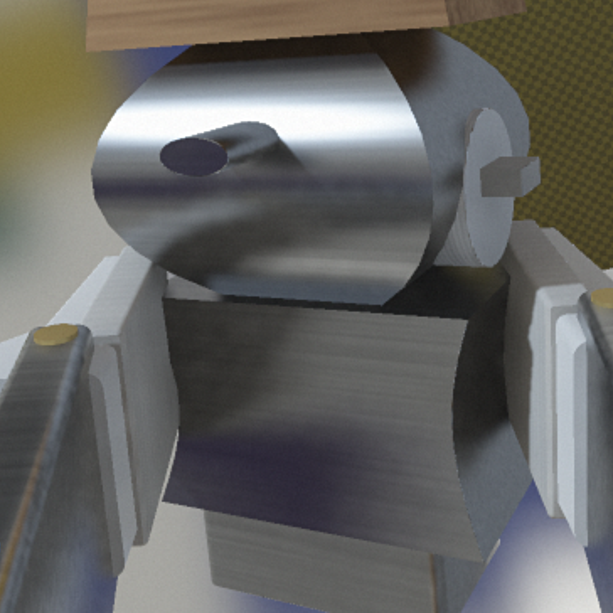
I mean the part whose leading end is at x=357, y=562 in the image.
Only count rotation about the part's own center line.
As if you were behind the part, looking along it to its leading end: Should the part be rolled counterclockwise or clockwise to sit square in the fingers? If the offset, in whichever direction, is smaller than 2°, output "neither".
counterclockwise

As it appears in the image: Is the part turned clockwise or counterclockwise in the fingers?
clockwise

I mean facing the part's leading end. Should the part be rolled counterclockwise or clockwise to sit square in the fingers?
clockwise
